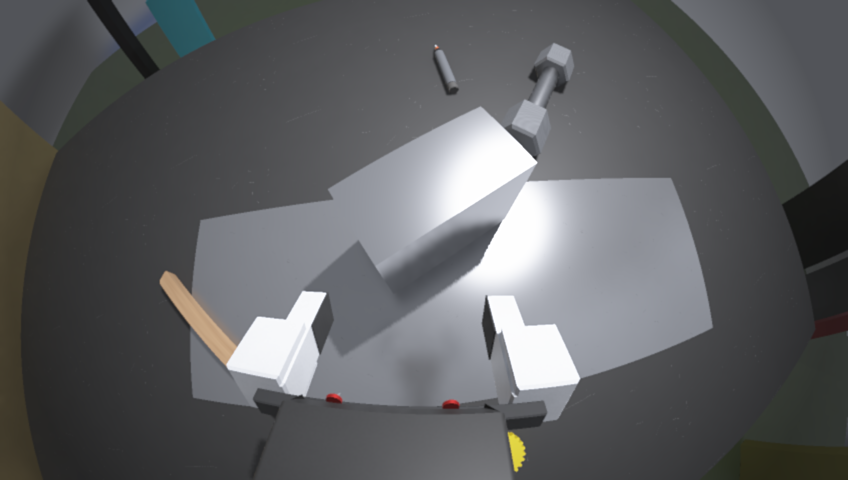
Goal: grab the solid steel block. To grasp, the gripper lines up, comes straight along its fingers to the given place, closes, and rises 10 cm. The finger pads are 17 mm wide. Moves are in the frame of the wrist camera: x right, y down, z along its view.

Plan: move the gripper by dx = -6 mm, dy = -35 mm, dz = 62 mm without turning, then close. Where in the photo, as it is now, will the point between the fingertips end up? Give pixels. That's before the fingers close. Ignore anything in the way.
(402, 235)

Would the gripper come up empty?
Yes.
